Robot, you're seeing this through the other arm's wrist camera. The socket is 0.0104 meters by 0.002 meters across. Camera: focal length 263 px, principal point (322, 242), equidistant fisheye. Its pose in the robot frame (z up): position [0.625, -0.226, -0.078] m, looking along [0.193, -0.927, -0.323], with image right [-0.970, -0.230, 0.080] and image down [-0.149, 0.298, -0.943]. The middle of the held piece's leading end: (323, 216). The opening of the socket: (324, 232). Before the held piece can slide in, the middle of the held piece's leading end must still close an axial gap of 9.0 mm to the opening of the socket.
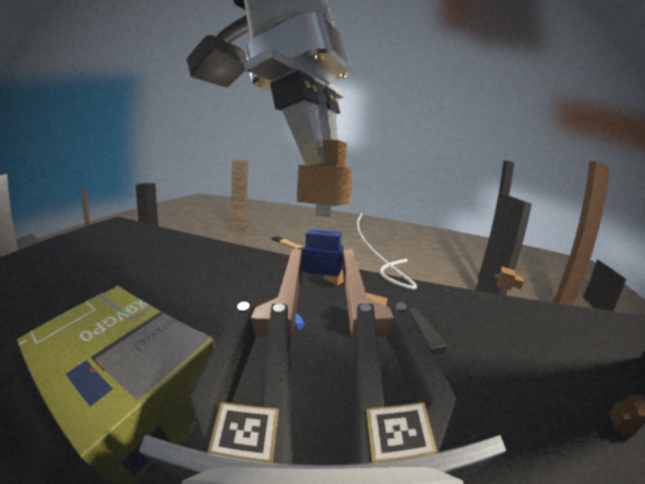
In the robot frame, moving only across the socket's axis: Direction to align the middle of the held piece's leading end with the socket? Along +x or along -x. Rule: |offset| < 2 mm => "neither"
neither
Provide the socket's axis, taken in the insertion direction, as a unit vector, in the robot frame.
[-0.05, 0.01, -1.00]
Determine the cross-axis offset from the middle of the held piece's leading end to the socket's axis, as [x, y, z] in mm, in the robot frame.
[-1.2, 1.2, 0.1]
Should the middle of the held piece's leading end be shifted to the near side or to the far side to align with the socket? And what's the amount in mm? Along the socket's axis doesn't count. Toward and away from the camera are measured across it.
near side, 1.4 mm
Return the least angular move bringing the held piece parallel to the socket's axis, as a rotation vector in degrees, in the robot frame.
[-4, 0, 0]
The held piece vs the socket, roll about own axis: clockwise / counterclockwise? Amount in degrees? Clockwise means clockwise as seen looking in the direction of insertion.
Hard to tell from this view: somewhere between 40.0° clockwise and 12.0° clockwise. I'd look again from closer, or from another side.
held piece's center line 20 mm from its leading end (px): (325, 181)
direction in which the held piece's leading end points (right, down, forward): [-0.06, 0.97, 0.24]
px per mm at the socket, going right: 1.7
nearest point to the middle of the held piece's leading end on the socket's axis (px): (324, 216)
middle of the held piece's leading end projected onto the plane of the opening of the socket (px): (322, 231)
